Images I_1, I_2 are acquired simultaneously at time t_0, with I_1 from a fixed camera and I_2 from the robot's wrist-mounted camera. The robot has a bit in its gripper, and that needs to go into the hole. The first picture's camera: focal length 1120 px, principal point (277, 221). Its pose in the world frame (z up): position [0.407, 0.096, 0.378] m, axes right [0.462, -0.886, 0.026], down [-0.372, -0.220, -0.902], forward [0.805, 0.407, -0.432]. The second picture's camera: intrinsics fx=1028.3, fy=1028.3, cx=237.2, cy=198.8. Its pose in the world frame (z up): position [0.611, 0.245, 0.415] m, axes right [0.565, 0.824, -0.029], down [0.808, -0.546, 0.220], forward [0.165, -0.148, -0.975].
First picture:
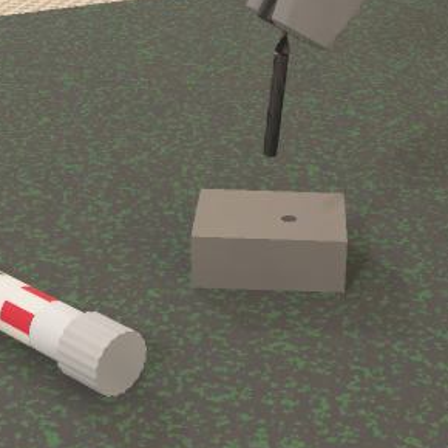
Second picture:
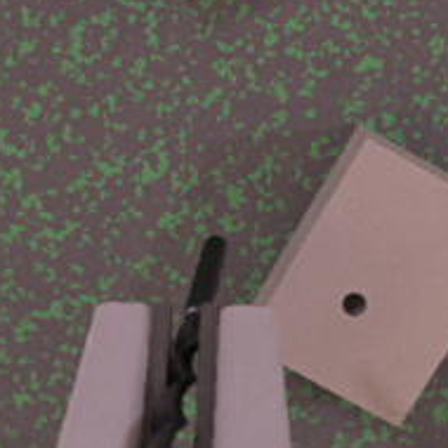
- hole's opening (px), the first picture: (289, 218)
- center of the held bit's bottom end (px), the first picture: (269, 155)
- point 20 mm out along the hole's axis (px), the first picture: (291, 154)
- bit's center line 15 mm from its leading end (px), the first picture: (276, 98)
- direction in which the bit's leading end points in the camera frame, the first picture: [-0.11, 0.90, 0.43]
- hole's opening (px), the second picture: (354, 304)
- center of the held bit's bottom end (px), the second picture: (215, 246)
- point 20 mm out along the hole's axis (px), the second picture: (364, 344)
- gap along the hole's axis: 31.6 mm
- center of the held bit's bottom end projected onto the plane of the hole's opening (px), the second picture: (224, 198)
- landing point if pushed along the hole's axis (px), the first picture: (266, 266)
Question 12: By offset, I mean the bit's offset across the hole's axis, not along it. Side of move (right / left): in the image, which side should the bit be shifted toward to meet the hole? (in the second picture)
Right
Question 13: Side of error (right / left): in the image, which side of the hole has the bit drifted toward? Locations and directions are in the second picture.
Left
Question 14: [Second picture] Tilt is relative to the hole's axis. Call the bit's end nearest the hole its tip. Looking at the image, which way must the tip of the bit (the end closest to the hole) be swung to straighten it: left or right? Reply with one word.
left
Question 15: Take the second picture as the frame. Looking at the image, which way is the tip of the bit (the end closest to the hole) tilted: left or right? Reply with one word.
right
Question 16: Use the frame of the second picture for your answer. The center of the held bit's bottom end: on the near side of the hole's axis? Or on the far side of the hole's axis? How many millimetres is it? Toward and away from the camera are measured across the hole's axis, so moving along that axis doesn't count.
21.2 mm to the near side
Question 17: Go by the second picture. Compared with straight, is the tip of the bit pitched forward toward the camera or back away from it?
The tip is pitched forward toward the camera.
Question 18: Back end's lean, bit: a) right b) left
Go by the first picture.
a
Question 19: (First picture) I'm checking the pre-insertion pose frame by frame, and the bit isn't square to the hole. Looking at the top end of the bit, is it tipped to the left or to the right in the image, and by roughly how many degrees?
To the right, about 5°
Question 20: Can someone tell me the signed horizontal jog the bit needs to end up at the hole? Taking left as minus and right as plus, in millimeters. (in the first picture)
+5.7 mm
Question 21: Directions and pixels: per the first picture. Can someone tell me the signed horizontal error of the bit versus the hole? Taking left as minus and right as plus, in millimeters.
-5.7 mm
